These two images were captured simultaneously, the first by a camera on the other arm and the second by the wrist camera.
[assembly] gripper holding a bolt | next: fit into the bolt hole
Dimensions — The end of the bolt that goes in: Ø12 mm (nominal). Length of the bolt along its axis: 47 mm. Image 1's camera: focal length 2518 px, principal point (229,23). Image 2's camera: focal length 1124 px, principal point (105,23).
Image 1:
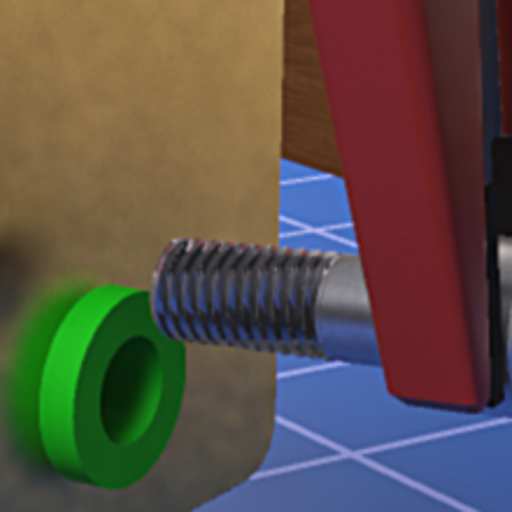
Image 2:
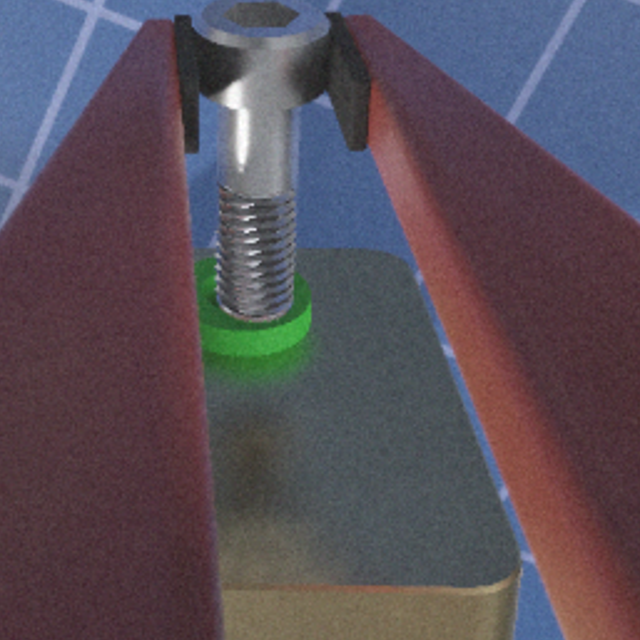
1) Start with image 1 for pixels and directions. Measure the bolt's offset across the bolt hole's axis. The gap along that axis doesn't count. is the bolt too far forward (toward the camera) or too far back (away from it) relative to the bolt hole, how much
too far forward, 5.8 mm

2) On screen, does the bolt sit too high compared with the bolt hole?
Yes

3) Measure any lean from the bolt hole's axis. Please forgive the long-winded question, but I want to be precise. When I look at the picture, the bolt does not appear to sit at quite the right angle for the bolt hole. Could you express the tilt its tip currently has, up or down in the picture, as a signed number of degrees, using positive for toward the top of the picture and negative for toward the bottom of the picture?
-3°

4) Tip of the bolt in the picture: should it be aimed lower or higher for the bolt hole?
higher

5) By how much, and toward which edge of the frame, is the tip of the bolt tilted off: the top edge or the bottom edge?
3° toward the bottom edge
